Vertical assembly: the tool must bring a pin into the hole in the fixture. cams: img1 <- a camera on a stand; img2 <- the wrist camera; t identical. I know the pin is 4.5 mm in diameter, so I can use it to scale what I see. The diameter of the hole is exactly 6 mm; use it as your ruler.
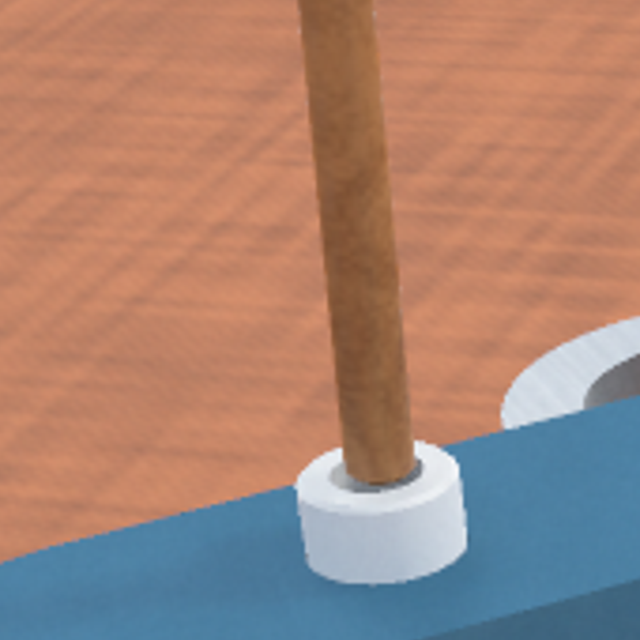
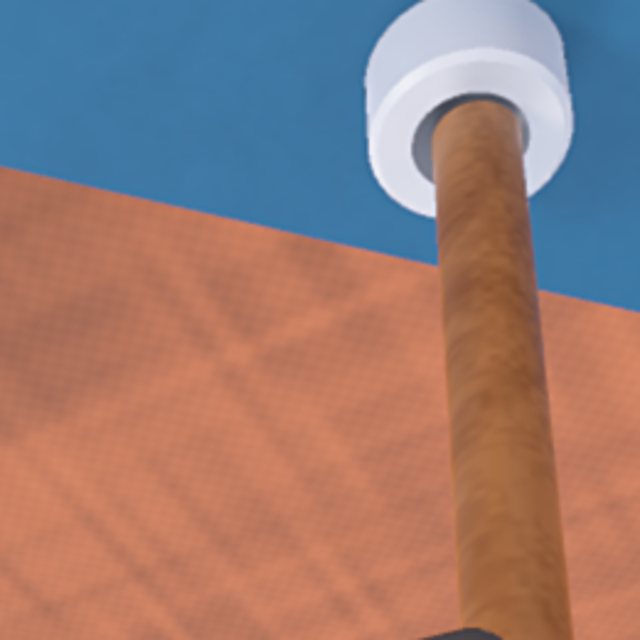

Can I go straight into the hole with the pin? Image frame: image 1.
Not yet. Swing the pin's back end 2 degrees left, pivoting on its tip. Shift the pin 0.7 mm farther from the camera. Then slide it straight in.
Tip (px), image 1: (380, 472)
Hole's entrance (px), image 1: (376, 471)
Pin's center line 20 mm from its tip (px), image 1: (352, 173)
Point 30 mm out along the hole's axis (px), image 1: (314, 10)
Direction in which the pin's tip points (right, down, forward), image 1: [0.02, 0.84, 0.54]
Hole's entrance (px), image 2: (470, 143)
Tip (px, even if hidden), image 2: (475, 134)
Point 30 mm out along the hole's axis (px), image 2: (513, 602)
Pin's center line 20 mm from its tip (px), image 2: (498, 409)
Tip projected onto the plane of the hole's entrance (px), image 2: (475, 131)
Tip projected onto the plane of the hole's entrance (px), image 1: (381, 476)

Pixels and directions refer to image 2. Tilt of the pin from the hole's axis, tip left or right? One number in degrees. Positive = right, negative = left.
+1

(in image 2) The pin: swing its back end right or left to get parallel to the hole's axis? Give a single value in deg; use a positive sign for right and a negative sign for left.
+1

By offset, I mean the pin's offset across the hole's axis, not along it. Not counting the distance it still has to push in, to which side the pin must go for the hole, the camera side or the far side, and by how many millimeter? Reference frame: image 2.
To the far side, 0.6 mm.

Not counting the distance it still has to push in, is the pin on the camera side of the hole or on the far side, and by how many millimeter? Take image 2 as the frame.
On the camera side, 0.6 mm.

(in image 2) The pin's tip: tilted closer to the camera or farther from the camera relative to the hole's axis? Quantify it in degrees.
2 degrees farther
